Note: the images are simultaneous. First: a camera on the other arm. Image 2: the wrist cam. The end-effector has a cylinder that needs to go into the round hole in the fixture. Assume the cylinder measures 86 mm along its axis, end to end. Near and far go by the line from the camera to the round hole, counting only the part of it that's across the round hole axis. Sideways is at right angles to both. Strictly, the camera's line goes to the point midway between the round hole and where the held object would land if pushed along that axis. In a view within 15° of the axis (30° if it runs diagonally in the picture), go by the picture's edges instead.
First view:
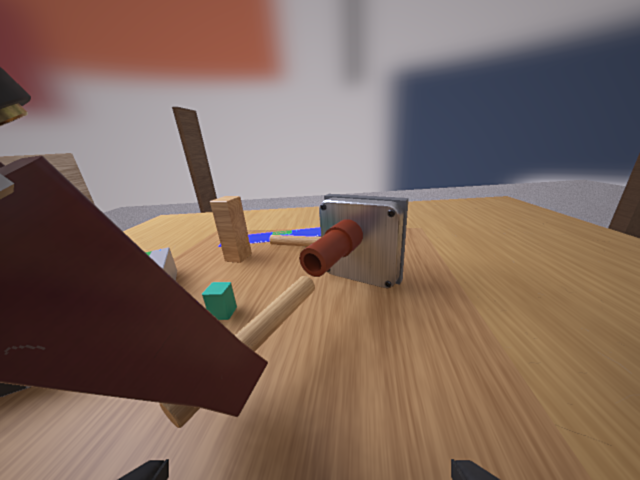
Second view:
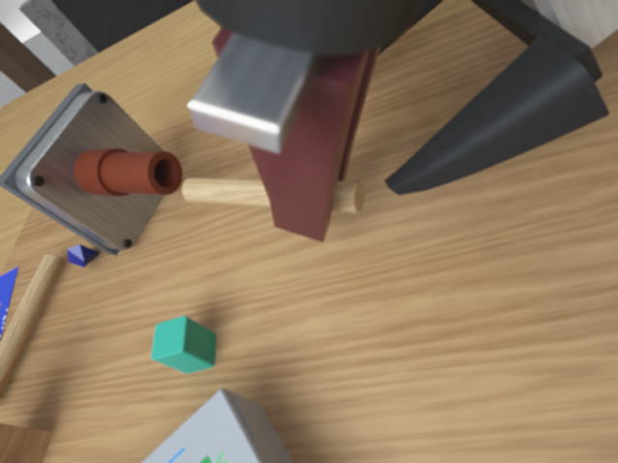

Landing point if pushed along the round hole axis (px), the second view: [181, 189]
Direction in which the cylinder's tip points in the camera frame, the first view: [0.51, -0.38, 0.77]
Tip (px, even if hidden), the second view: [190, 189]
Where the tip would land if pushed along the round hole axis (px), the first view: [313, 278]
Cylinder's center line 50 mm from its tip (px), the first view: [247, 340]
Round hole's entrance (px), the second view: [165, 173]
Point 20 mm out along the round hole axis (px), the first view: [292, 278]
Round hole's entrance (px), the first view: [312, 262]
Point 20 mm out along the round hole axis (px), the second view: [197, 173]
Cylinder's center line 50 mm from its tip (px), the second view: [278, 193]
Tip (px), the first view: [307, 283]
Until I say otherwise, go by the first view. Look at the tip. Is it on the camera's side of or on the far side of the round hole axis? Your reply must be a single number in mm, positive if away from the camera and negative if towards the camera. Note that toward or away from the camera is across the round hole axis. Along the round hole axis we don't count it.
8.5
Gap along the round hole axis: 6.3 mm
